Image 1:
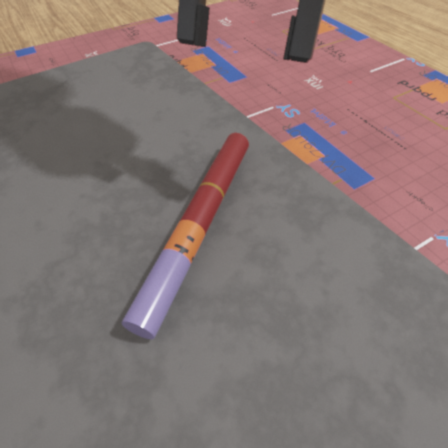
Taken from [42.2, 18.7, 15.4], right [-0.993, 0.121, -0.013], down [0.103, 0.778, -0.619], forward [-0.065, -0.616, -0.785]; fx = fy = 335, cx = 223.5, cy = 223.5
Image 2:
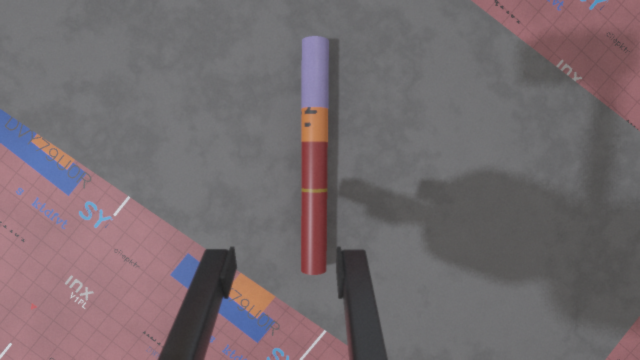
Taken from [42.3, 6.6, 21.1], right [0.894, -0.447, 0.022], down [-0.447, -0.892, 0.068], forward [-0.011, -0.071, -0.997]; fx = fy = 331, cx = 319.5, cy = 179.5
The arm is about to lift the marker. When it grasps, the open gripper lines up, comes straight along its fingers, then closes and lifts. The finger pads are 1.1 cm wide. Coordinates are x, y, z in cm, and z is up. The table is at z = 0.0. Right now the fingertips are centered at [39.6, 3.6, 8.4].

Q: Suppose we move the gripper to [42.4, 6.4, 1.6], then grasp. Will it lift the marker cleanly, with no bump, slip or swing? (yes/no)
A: no

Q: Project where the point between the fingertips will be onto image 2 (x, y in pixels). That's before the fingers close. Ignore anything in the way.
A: [316, 160]

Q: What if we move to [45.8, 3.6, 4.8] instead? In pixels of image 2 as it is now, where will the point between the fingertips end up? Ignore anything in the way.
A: [403, 179]

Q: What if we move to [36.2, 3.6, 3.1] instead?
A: [238, 255]

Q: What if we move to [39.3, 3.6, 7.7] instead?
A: [281, 254]

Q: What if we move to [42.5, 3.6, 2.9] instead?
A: [340, 203]

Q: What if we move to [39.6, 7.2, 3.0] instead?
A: [262, 169]

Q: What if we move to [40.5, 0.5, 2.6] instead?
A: [333, 267]

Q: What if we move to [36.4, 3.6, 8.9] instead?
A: [209, 298]

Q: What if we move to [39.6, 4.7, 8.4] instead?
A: [274, 233]
